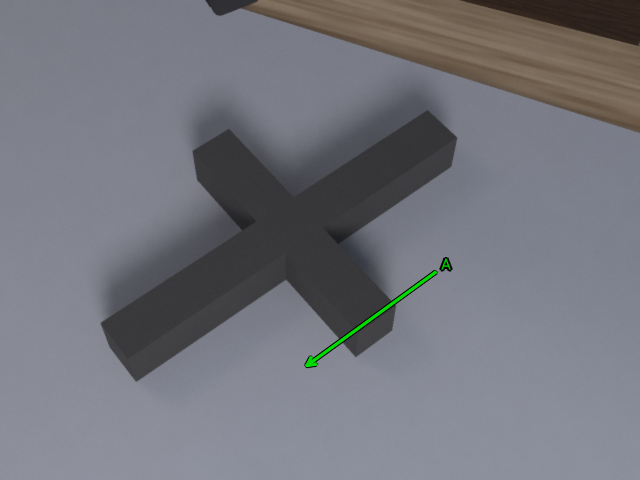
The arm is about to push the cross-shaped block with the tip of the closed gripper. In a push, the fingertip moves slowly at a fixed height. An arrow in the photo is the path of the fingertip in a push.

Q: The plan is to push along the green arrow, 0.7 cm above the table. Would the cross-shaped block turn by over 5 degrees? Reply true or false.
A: true
